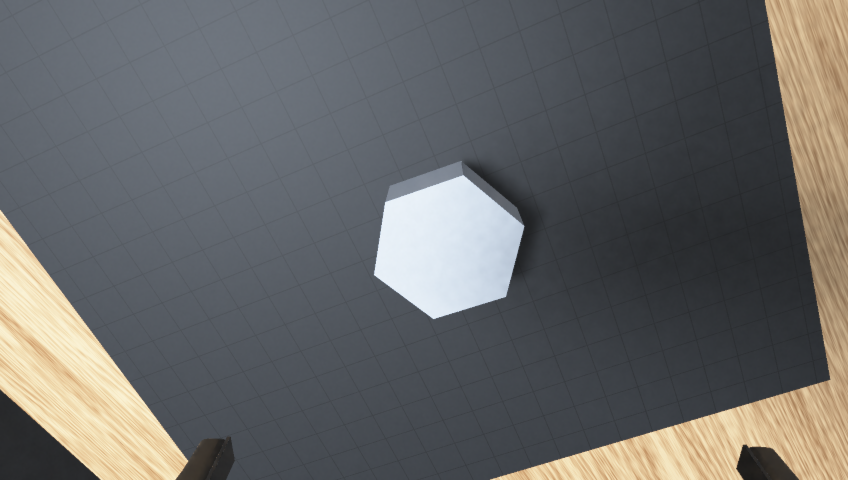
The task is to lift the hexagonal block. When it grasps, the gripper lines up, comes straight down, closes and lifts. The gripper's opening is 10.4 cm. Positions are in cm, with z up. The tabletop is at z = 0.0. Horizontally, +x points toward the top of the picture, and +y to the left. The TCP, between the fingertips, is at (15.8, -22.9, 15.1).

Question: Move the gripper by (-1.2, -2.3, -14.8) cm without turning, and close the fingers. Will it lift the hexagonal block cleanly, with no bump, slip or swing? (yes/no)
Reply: no
